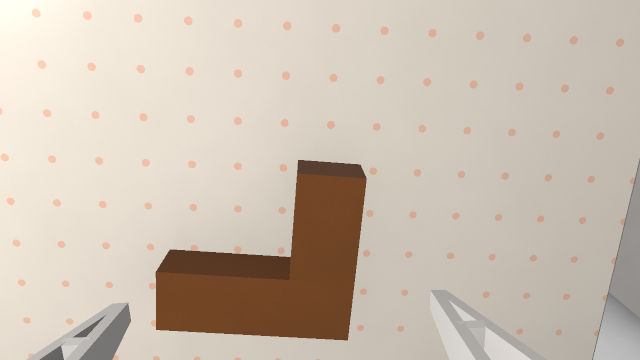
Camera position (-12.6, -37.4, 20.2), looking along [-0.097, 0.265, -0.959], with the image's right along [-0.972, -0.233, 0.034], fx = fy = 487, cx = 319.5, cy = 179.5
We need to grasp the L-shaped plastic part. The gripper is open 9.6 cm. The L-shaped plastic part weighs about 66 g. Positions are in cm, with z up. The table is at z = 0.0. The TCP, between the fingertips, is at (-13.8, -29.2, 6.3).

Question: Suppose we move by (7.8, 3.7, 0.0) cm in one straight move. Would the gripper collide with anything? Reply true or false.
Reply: false

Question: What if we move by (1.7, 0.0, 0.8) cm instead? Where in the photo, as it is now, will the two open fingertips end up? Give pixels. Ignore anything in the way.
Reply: (62, 316) and (383, 302)
